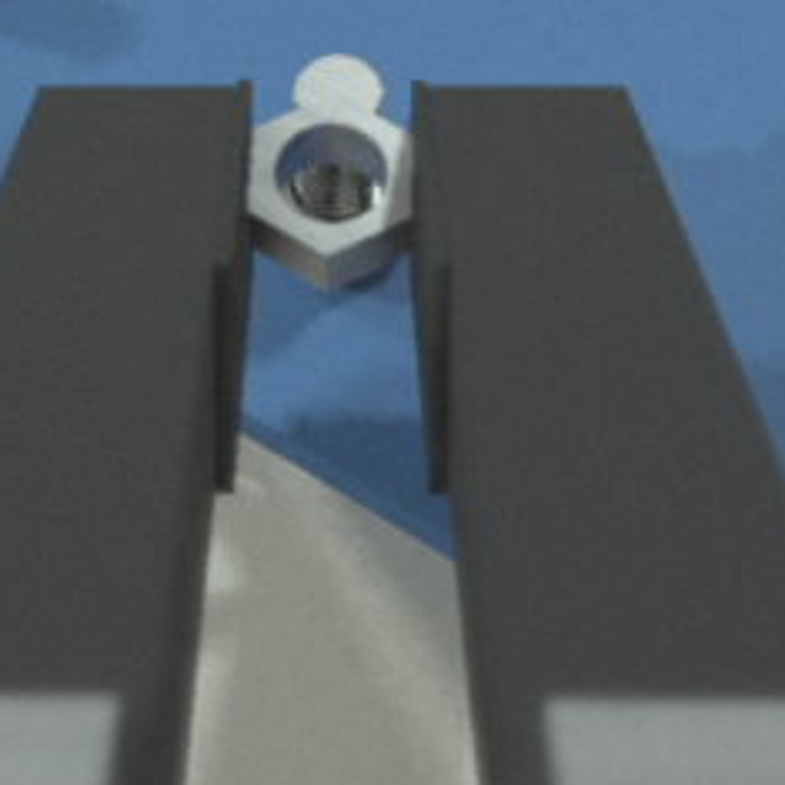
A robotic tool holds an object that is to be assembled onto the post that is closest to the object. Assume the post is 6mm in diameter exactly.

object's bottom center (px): [331, 212]
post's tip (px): [338, 90]
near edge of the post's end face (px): [338, 129]
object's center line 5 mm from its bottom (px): [331, 173]
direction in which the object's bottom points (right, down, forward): [0.02, 0.58, 0.81]
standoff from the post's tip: 0.3 cm
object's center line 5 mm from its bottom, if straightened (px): [331, 173]
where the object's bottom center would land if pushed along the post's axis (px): [331, 234]
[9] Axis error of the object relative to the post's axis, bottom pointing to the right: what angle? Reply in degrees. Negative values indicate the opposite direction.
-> 0
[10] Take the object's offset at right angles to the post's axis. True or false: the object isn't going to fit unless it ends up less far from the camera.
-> False
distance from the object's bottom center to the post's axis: 1.0 cm
